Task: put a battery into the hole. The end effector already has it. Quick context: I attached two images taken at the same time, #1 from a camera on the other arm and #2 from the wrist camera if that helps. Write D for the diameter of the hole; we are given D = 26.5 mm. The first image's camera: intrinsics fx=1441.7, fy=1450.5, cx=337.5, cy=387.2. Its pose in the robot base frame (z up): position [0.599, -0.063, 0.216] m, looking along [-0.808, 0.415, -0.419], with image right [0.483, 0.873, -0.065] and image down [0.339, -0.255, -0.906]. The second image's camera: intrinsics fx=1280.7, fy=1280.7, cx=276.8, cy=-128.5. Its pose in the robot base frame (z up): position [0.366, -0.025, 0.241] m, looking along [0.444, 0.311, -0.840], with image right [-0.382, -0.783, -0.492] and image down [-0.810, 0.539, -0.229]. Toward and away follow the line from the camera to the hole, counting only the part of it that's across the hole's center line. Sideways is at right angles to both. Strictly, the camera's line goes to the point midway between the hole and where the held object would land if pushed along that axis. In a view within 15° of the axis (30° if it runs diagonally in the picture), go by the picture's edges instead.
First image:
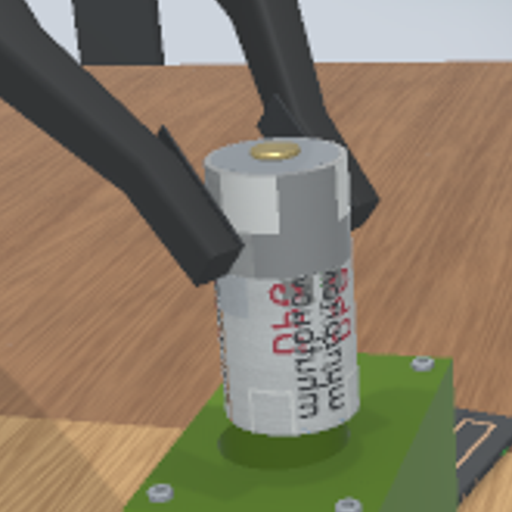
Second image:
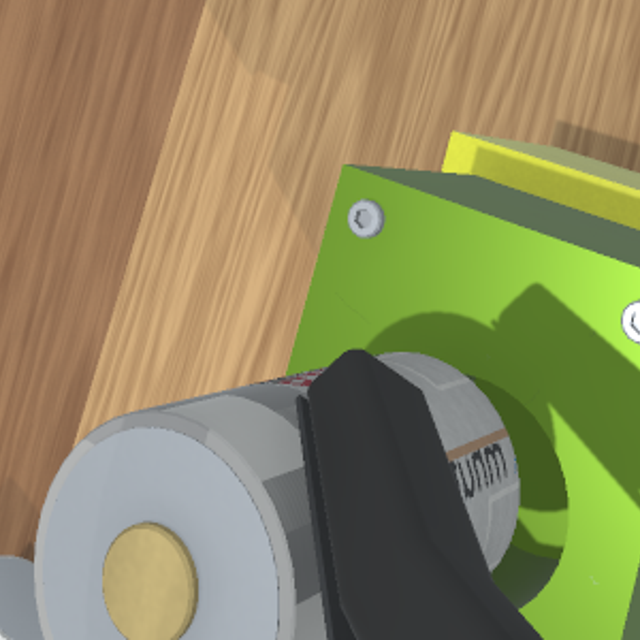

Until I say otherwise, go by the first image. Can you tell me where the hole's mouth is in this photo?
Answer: (283,438)
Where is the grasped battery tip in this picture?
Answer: (292,407)
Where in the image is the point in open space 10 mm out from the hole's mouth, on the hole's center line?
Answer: (279,392)
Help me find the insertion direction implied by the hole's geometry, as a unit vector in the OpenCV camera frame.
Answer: [0.07, 0.91, 0.42]
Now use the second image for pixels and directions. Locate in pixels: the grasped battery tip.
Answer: (411,472)
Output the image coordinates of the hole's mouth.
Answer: (458,493)
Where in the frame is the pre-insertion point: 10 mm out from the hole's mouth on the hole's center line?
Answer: (424,509)
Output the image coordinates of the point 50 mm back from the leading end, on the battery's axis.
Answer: (154,582)
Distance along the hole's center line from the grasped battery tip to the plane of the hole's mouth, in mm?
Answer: 8 mm
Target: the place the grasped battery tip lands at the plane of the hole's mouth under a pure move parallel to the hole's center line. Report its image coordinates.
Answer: (438,461)
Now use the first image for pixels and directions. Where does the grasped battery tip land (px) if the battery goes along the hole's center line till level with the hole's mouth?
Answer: (296,444)
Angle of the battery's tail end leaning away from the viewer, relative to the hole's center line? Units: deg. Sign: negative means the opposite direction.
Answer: +1
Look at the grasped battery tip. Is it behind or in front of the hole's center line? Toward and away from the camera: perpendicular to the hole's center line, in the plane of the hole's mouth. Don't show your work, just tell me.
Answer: In front
